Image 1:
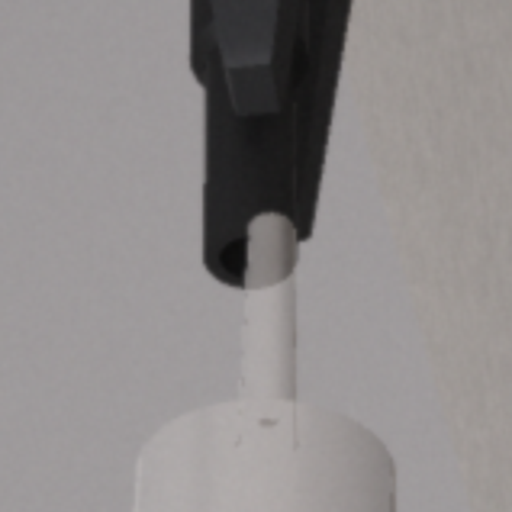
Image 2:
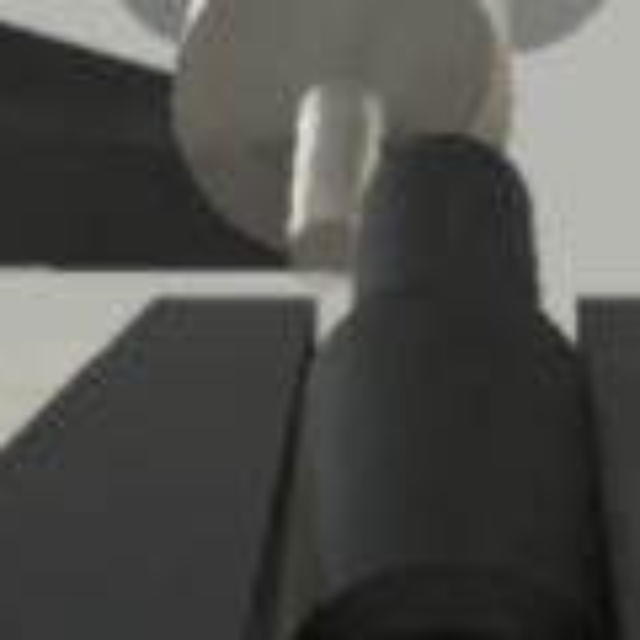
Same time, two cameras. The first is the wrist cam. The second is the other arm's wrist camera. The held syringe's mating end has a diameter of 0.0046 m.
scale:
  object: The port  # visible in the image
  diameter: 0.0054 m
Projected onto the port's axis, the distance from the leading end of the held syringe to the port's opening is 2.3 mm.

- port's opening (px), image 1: (250, 258)
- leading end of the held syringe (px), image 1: (271, 228)
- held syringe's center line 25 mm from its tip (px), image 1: (266, 478)
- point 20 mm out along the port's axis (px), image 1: (251, 446)
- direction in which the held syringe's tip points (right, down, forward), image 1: [0.00, -0.86, 0.50]
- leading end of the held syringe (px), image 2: (327, 254)
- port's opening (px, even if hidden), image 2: (446, 216)
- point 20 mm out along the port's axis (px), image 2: (446, 101)
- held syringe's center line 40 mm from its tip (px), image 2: (350, 30)
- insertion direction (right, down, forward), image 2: [0.00, 0.31, -0.95]
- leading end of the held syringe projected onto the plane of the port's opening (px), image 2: (325, 270)
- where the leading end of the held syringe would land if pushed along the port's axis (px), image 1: (271, 208)
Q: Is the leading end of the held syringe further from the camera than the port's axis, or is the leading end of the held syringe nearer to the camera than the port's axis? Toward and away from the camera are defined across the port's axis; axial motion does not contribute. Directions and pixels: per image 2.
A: further
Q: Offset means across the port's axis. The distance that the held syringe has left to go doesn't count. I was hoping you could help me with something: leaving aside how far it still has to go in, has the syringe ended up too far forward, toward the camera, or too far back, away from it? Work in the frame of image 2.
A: back
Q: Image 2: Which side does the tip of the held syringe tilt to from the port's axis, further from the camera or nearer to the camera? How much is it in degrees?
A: further, 1.5 deg
